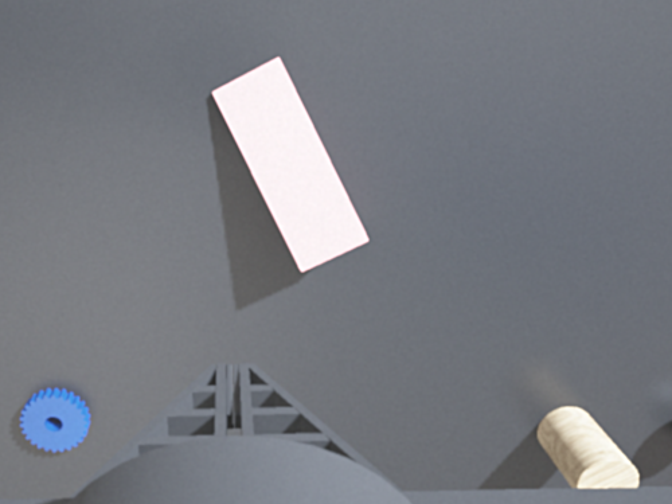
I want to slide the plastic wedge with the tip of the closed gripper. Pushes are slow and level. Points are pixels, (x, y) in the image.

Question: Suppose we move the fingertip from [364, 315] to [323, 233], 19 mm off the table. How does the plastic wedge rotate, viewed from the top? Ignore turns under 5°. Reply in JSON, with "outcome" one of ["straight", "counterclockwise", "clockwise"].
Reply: {"outcome": "straight"}
